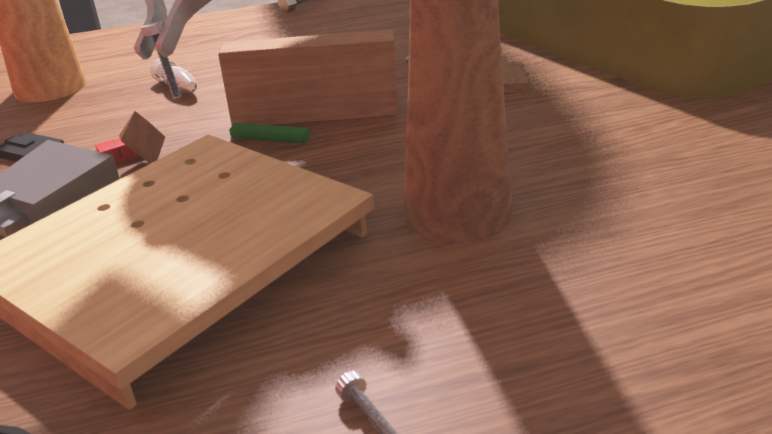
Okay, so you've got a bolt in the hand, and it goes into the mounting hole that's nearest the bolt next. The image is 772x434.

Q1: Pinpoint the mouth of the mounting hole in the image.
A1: [190, 161]
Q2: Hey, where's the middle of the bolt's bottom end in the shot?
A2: [177, 96]
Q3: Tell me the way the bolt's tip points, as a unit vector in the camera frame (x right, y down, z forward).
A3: [0.22, 0.89, 0.39]
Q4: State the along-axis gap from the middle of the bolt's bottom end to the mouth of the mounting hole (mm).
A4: 29.9 mm
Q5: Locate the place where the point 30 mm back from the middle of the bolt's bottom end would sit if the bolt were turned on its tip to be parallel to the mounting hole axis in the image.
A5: [162, 29]
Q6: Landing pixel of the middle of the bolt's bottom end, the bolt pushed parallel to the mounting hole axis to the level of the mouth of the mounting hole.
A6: [191, 157]
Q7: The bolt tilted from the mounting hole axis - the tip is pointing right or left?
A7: right
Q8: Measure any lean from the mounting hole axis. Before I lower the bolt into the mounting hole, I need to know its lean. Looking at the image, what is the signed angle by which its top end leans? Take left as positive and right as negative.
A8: 6°
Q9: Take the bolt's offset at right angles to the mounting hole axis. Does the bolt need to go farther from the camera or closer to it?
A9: Closer to the camera, by 3.8 mm.
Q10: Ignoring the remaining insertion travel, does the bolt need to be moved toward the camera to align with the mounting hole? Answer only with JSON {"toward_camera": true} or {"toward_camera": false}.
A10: {"toward_camera": true}
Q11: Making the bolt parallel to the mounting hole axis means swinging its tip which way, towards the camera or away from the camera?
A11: away
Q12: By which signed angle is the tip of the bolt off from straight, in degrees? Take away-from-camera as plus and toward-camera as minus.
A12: -11°
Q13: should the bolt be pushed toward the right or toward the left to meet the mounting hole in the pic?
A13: toward the left
